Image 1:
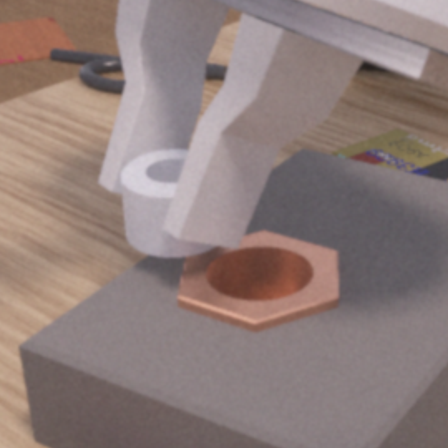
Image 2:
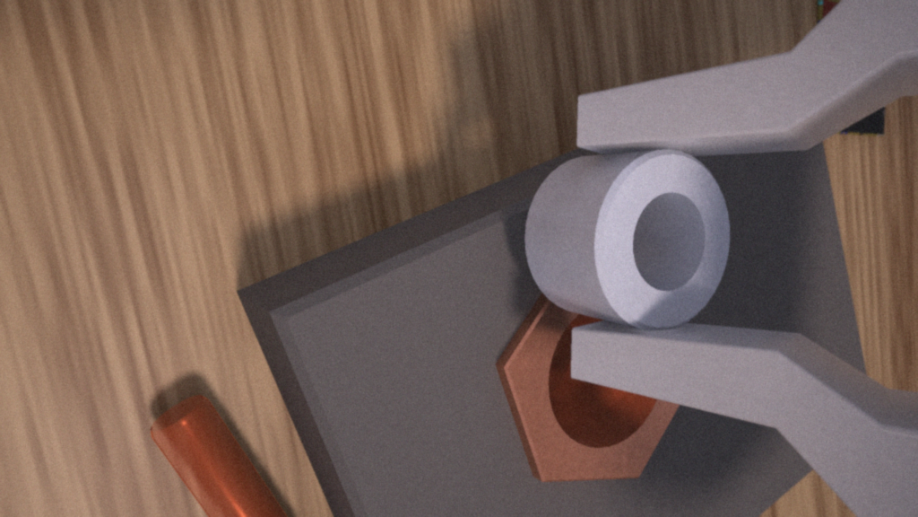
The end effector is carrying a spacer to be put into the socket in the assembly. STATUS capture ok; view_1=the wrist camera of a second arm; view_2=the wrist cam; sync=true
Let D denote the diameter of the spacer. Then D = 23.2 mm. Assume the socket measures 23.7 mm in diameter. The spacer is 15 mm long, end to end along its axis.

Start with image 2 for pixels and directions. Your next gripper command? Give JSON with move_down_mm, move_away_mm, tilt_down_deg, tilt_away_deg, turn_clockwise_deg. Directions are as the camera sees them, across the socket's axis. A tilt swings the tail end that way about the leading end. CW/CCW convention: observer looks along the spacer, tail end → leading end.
{"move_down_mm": 20.3, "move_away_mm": 11.6, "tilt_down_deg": -1, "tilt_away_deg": 0, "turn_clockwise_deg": 0}
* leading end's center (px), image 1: [177, 231]
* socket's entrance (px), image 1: [259, 272]
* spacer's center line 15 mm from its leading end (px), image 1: [173, 172]
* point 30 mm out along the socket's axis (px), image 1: [255, 146]
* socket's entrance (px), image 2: [609, 374]
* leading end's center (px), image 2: [590, 235]
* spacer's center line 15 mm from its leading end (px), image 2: [667, 241]
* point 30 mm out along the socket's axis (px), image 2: [781, 429]
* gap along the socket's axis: 3 mm
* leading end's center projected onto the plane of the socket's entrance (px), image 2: [575, 234]
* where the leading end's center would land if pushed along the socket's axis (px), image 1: [178, 244]
